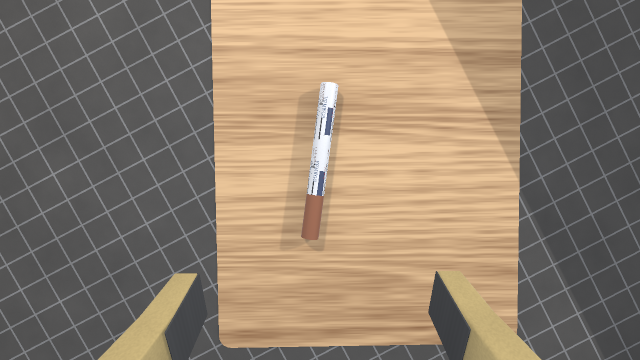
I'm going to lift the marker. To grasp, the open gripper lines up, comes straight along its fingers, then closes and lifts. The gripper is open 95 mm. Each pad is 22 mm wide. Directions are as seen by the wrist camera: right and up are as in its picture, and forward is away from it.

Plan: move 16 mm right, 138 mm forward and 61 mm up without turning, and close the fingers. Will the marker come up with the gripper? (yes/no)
yes

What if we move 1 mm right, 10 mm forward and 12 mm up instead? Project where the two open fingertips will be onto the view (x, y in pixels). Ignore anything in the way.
(214, 258) and (424, 256)

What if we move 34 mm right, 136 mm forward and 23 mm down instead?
(303, 259) and (410, 258)

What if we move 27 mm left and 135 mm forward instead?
(235, 233) and (342, 232)

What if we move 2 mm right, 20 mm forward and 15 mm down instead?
(225, 308) and (420, 306)

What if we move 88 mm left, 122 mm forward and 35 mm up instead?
(158, 194) and (271, 194)

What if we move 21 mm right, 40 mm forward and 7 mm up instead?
(270, 253) and (441, 252)

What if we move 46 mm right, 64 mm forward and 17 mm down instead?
(317, 280) and (465, 279)
